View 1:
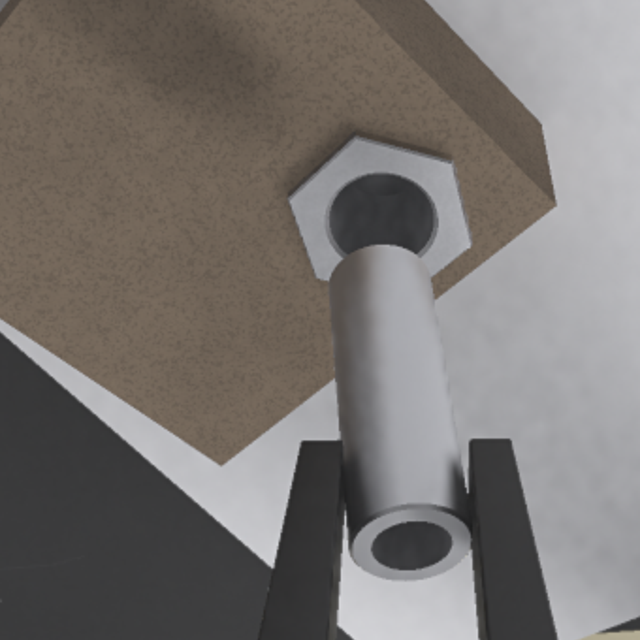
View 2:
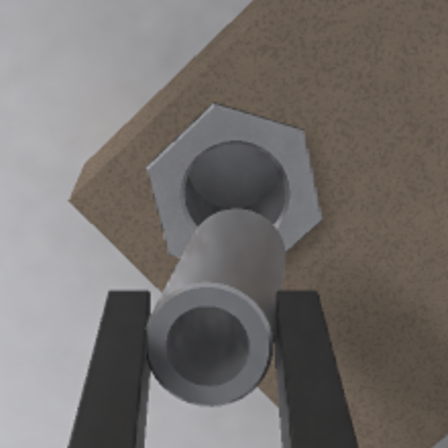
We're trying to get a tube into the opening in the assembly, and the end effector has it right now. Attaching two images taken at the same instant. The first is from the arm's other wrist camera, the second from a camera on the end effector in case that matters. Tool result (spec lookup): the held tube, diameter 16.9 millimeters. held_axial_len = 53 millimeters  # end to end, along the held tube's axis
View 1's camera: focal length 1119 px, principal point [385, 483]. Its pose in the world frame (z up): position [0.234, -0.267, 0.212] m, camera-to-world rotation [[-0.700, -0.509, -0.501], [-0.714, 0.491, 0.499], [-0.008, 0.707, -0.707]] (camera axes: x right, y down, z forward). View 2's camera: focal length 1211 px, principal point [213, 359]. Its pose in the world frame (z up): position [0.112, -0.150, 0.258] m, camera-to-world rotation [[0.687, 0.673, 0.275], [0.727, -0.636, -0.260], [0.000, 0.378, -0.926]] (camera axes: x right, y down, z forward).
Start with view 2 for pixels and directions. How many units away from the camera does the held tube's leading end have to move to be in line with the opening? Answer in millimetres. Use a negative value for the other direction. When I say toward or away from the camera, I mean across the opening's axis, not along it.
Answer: -4

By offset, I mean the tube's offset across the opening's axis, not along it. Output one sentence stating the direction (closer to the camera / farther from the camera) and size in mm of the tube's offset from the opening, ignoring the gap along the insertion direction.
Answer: The tube is 4 mm farther from the camera.

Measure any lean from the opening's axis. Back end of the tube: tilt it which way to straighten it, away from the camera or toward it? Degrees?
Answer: Away from the camera, 5°

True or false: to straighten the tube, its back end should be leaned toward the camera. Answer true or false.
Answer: false

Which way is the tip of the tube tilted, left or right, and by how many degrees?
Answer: Right, 5 degrees

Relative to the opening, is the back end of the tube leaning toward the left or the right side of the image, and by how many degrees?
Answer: Toward the left side, 5 degrees
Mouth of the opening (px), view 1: [381, 223]
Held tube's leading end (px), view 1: [379, 286]
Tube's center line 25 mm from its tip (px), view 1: [393, 395]
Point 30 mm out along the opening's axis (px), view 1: [379, 323]
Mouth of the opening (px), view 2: [235, 195]
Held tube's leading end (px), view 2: [236, 257]
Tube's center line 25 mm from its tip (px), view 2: [225, 293]
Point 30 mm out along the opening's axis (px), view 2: [238, 240]
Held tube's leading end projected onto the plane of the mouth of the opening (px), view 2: [234, 217]
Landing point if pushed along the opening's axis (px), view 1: [381, 202]

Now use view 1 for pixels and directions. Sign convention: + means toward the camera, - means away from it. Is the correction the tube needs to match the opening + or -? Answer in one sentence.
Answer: The correction is -.
